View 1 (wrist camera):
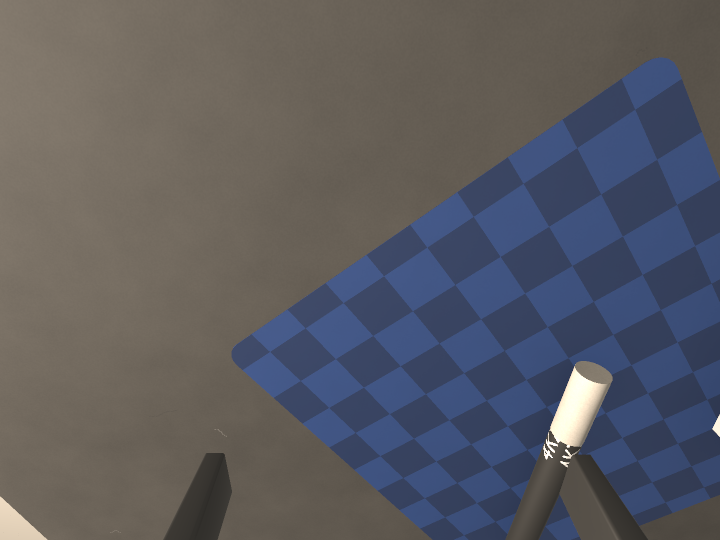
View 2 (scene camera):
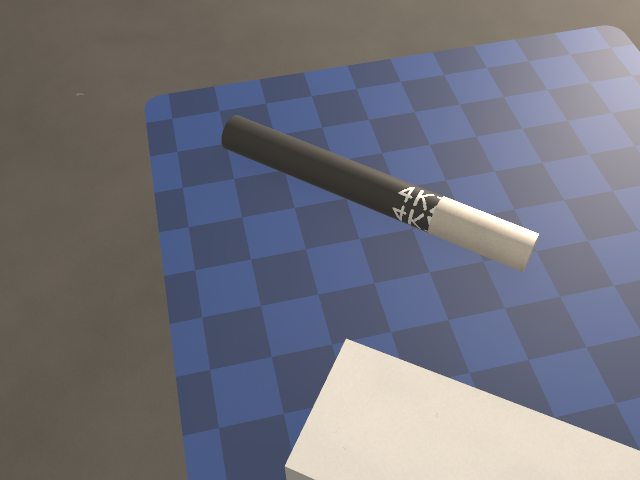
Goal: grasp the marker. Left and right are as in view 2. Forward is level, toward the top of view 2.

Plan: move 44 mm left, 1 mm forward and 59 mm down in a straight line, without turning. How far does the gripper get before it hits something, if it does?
All the way
